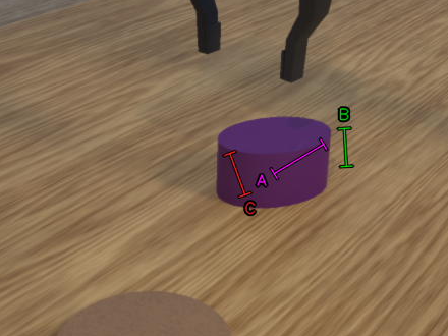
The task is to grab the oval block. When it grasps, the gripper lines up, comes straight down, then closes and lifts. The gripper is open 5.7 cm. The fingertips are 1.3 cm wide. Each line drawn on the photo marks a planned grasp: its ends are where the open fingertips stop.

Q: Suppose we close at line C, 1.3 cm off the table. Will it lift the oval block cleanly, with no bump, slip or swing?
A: Yes.
